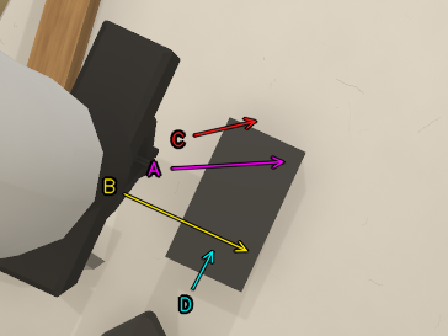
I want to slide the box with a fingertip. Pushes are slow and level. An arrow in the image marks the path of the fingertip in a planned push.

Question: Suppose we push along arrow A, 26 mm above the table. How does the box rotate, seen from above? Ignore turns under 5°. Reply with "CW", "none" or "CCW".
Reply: CW
